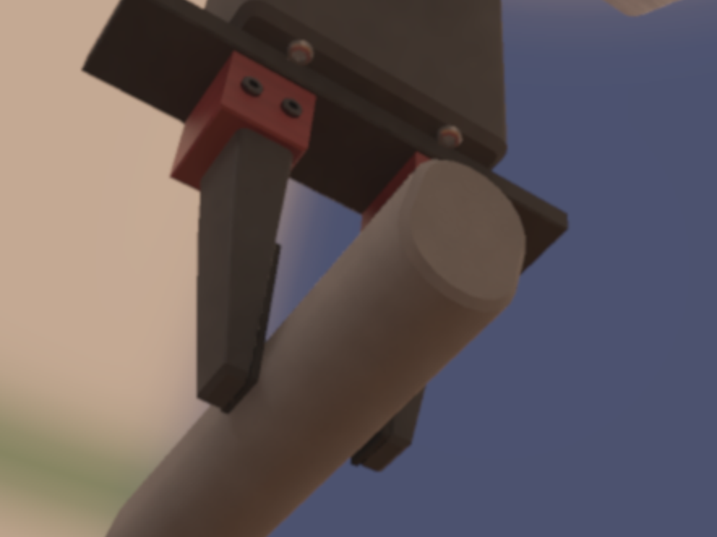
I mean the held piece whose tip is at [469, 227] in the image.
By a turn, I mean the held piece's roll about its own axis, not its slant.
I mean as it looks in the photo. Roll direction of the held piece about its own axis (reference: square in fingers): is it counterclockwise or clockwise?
clockwise
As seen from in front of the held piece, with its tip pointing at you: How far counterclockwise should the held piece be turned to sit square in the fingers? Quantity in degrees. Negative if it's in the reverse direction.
12
